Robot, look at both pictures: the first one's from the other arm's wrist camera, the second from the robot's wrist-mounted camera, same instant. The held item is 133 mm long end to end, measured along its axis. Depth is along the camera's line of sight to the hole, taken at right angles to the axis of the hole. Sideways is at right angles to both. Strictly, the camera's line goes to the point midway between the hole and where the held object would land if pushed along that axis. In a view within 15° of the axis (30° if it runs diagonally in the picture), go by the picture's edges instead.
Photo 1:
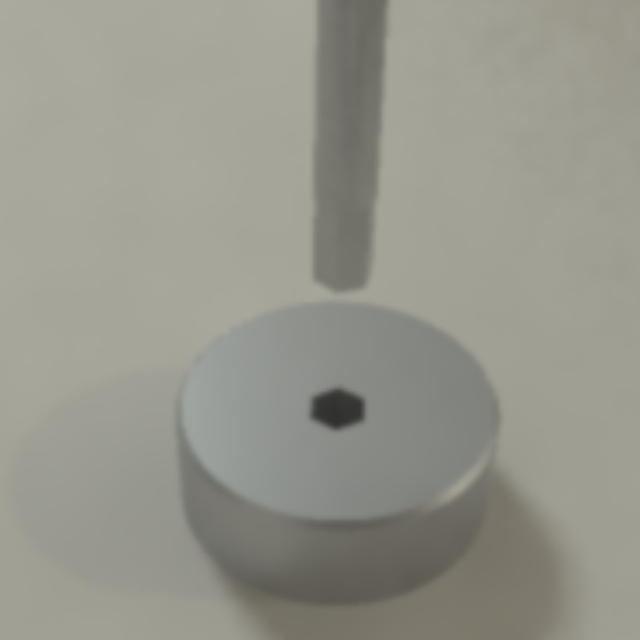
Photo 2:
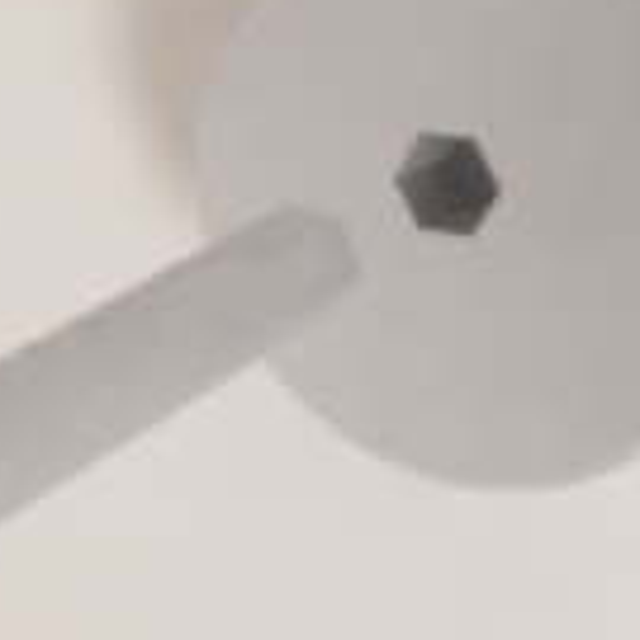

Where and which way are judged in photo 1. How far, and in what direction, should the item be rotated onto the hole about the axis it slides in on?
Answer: 11 degrees counterclockwise

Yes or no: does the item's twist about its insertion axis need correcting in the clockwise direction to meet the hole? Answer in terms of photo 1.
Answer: No

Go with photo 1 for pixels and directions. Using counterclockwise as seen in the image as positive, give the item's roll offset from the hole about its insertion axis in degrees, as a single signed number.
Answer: -11

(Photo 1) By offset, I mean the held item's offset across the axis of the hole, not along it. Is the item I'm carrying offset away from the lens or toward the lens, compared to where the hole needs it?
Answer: It's offset away from the lens.

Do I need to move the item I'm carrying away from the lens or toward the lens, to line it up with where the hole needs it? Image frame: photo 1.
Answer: I need to move it toward the lens.

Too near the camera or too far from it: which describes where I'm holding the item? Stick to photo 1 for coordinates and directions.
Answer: Too far from it.

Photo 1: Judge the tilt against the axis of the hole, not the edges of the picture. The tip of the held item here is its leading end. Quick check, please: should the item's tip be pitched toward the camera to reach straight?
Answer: No
